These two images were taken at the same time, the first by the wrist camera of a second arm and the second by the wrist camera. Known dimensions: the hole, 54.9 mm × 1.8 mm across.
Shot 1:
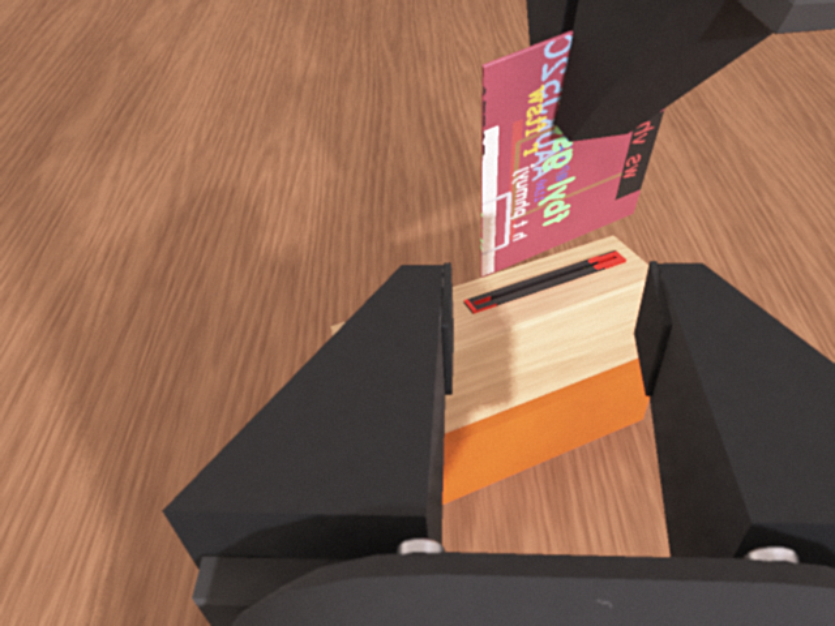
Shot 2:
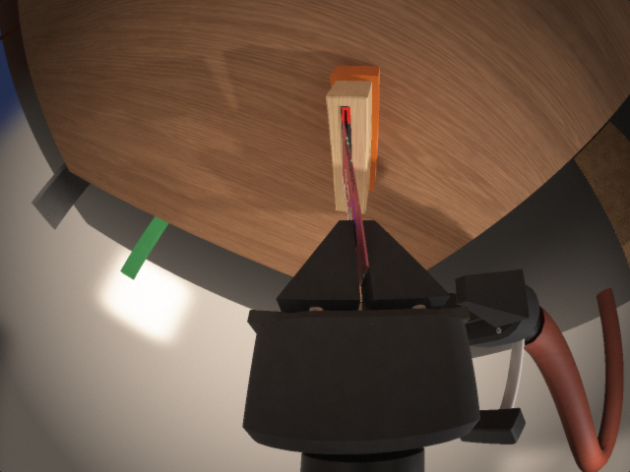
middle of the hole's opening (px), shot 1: (547, 279)
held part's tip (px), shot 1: (558, 244)
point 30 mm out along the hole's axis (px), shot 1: (558, 201)
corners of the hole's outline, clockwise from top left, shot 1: (474, 301), (613, 255), (616, 258), (477, 304)
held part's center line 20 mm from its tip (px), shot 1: (564, 206)
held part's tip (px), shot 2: (343, 152)
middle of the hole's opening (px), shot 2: (347, 145)
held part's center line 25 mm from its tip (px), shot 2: (348, 182)
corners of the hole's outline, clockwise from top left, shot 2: (343, 110), (346, 110), (349, 175), (346, 175)
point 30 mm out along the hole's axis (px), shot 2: (339, 171)
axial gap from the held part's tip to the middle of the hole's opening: 13.1 mm
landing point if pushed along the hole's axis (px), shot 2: (346, 142)
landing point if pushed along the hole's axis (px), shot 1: (553, 276)

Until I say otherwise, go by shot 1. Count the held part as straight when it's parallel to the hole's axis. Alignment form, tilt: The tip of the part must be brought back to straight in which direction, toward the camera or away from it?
The tip must be brought back 20.0° toward the camera.

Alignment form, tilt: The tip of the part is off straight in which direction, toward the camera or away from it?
The tip is off straight by 20.0° away from the camera.

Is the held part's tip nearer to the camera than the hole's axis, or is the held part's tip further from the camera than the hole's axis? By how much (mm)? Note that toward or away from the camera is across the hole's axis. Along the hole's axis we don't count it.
1.7 mm further

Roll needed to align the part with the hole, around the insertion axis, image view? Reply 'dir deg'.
ccw 2.9
